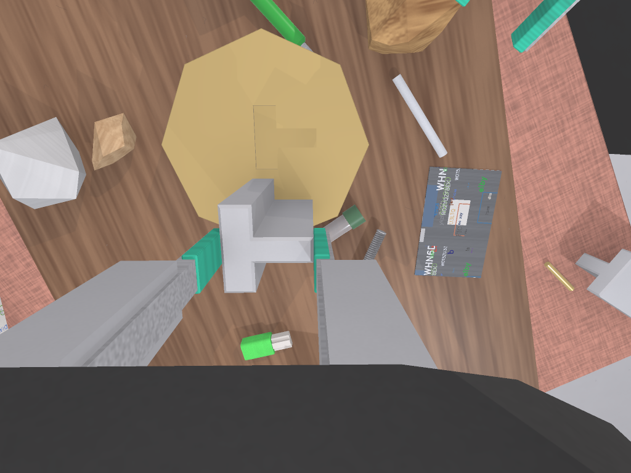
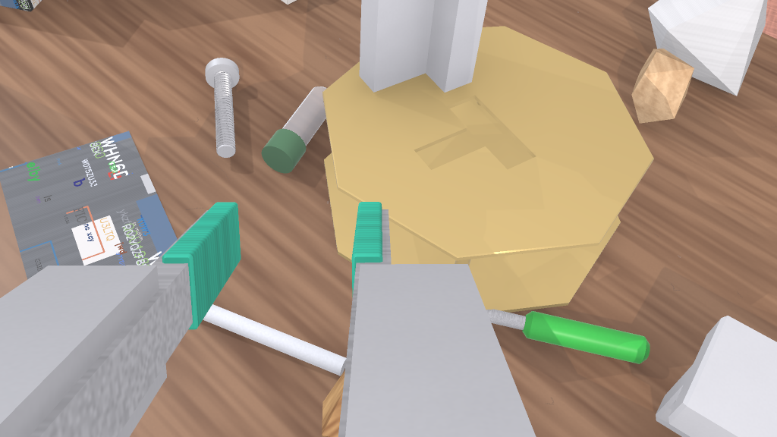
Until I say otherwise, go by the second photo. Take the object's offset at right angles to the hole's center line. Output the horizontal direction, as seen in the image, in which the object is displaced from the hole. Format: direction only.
left
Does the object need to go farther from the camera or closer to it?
Closer to the camera, by 34.3 mm.
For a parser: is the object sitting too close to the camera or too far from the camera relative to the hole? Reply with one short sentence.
It is too far from the camera.
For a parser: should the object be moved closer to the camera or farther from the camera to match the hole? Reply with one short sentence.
It should be moved closer to the camera.
